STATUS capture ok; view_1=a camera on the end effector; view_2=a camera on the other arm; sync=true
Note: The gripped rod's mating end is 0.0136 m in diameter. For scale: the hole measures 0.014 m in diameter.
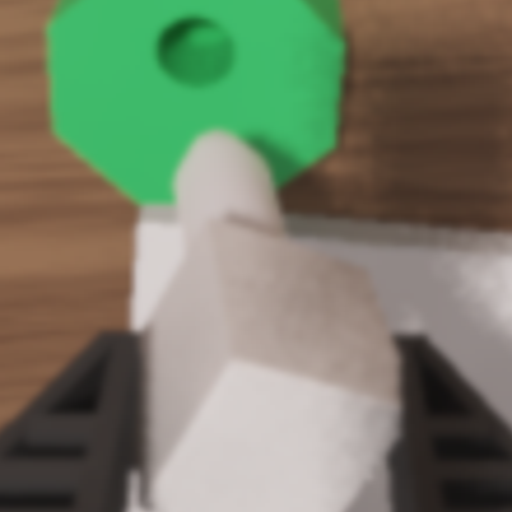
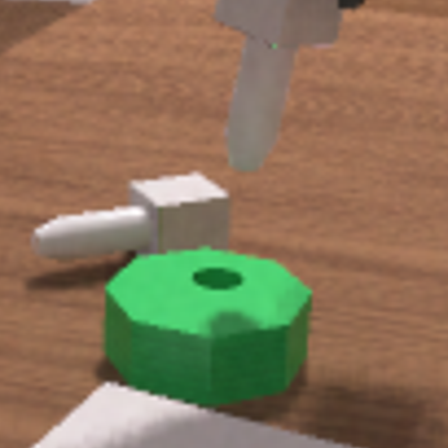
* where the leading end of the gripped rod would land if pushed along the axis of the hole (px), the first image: (226, 51)
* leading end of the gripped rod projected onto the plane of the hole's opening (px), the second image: (237, 281)
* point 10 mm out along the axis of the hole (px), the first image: (191, 80)
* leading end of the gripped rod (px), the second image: (243, 165)
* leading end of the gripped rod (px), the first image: (216, 153)
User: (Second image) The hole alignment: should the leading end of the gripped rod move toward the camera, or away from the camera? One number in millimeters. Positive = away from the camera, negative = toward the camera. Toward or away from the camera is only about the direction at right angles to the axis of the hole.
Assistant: 1.2
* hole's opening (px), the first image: (195, 52)
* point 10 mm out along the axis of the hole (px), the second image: (219, 244)
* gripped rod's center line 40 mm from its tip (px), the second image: (277, 18)
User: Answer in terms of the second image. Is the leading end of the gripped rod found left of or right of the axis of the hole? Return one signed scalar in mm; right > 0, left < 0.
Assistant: 5.3
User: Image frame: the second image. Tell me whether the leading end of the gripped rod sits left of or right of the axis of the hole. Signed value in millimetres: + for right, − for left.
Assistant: 5.3
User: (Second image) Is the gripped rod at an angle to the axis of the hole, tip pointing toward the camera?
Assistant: no
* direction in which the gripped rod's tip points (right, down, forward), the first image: [-0.22, -0.51, 0.83]
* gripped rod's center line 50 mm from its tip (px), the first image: (263, 384)
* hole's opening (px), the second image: (217, 278)
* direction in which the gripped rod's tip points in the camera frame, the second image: [-0.22, 0.90, 0.38]
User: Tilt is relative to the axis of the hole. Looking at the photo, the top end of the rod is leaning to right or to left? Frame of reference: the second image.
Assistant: right
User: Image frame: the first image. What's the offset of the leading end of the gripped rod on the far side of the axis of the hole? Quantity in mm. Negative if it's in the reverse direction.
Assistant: -1.0
